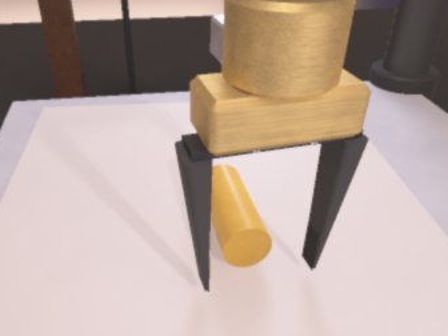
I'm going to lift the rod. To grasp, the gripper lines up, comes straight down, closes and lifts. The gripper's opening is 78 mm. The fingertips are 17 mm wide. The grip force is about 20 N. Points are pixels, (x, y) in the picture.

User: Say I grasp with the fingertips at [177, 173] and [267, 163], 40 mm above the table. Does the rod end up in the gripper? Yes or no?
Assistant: No
